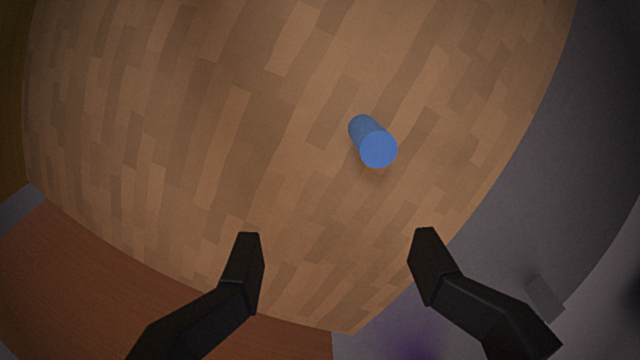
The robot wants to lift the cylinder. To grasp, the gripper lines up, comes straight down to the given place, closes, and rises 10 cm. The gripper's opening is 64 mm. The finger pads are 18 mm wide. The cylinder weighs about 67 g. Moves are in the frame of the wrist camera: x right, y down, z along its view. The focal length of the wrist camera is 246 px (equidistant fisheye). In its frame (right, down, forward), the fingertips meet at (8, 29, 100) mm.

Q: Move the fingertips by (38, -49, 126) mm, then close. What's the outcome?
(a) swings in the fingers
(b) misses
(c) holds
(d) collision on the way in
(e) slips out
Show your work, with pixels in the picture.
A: Open fingertips: (335, 158) and (401, 159)
Their height above the table: 67 mm
Way in: clear.
The fingers overlap it by 10 mm from their tips.
Width at the pads: 34 mm
Once gripped, the pads press on it about 10° from head-on.
Weight: about 67 g
Center of mass: (369, 137), 11 mm horizontally from the middle of where it's gripped
The pads can hold that.
Answer: c
